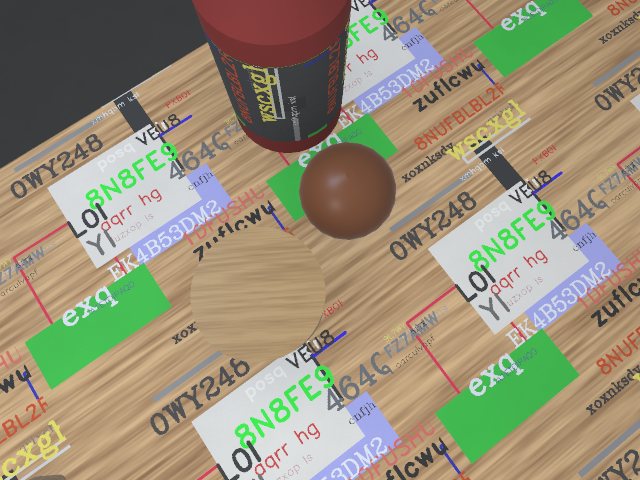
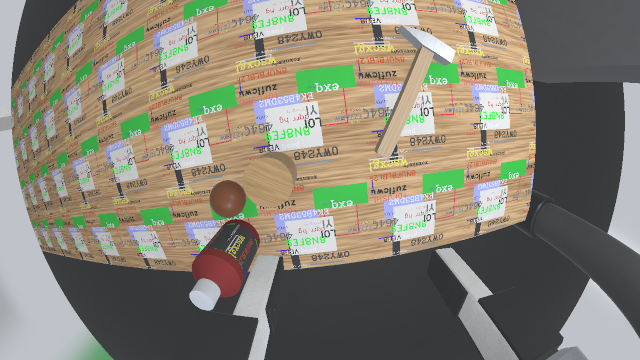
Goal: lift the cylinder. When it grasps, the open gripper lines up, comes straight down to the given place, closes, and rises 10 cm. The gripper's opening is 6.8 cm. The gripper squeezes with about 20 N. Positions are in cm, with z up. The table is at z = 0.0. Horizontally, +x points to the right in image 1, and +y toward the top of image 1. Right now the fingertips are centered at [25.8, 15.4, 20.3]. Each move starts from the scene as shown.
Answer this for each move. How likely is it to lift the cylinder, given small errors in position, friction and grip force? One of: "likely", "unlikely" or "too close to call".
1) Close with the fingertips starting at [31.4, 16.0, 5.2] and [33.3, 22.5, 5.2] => unlikely
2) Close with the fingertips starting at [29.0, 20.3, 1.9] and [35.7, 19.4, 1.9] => likely
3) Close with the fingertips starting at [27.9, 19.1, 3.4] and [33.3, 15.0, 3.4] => unlikely
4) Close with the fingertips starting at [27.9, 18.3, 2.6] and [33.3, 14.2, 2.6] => unlikely
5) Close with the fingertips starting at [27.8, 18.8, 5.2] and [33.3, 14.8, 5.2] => unlikely
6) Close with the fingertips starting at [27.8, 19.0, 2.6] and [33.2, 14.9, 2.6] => unlikely
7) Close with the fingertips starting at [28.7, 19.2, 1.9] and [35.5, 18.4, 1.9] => likely
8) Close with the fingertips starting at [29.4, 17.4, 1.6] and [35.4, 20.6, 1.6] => likely
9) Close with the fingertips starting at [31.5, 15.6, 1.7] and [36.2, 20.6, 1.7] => too close to call
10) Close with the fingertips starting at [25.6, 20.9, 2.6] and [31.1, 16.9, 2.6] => unlikely
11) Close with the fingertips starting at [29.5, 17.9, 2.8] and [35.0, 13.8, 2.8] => unlikely
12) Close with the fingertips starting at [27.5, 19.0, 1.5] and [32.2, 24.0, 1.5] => unlikely
